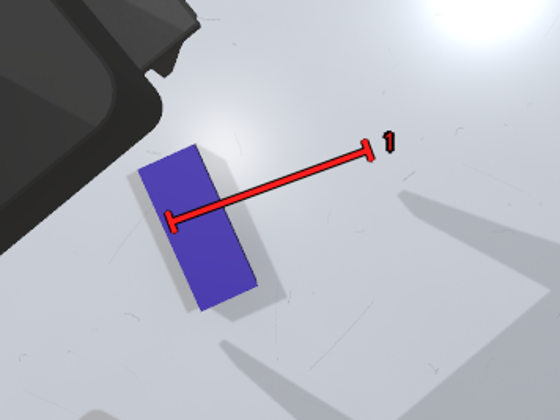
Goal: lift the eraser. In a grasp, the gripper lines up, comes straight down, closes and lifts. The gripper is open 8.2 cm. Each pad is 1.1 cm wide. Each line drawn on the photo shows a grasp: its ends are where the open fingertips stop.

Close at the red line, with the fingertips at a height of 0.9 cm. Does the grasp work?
No.
